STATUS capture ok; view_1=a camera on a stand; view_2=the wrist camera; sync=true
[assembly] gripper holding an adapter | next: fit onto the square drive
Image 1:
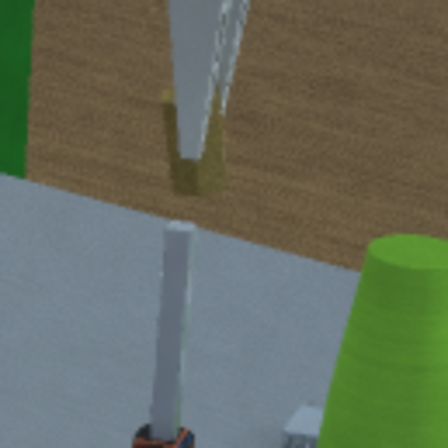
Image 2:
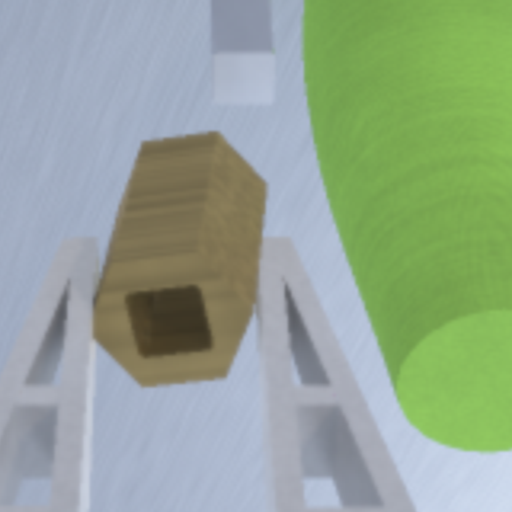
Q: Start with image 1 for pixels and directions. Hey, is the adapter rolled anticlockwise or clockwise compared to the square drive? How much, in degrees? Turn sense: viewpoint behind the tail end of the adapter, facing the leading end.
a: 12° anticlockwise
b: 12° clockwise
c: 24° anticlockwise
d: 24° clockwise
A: a
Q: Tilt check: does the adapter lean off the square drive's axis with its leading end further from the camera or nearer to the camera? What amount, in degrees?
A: 4° further
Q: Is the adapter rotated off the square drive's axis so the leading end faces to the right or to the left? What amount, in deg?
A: 11° right
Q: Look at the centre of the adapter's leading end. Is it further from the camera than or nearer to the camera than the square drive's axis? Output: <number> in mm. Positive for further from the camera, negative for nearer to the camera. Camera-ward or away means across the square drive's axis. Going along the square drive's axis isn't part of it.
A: -6.1
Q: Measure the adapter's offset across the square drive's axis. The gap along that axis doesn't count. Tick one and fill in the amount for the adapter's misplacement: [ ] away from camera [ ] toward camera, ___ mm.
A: Toward camera, 6.1 mm
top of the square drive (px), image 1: (181, 226)
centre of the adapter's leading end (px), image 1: (200, 186)
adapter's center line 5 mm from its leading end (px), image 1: (198, 166)
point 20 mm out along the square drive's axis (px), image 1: (188, 146)
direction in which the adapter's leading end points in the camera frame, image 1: [0.16, 0.86, 0.49]
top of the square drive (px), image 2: (243, 79)
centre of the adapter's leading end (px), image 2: (193, 192)
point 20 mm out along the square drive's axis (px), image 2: (250, 201)
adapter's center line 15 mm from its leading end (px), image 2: (178, 271)
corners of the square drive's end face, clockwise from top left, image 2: (212, 53), (275, 53), (273, 104), (212, 104)
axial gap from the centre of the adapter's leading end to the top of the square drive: 12.4 mm
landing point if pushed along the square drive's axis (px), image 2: (192, 118)
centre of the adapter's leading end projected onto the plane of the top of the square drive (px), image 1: (196, 235)
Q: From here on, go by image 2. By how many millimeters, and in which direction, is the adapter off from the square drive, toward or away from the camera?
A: 4.7 mm away from the camera
